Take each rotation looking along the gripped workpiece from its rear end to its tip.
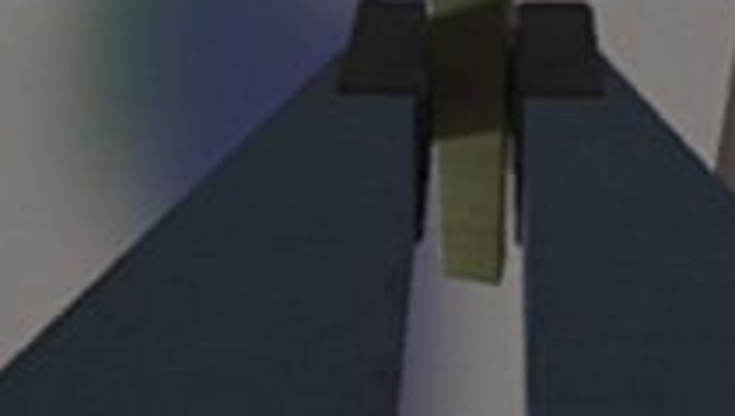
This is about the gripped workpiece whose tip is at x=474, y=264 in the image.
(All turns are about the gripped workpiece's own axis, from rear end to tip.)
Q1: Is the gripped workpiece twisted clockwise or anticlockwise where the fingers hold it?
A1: Clockwise
